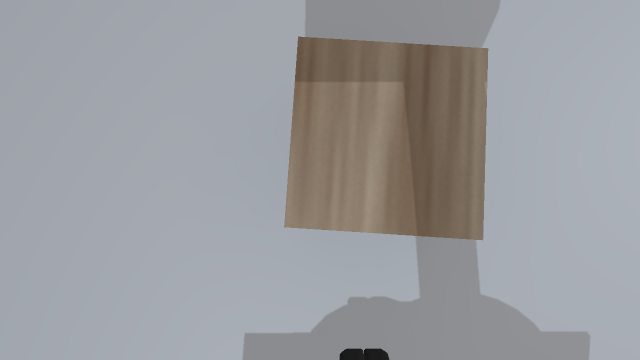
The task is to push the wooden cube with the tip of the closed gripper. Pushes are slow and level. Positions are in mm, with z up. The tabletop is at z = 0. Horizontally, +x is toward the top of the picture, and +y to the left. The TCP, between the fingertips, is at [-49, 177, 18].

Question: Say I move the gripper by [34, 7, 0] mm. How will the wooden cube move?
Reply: It slides, and turns clockwise by about 5° (seen from above).

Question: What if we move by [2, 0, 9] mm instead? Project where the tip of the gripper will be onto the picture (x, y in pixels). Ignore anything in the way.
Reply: [367, 353]

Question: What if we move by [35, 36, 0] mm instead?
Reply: [215, 206]

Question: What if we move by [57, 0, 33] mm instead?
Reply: [377, 75]
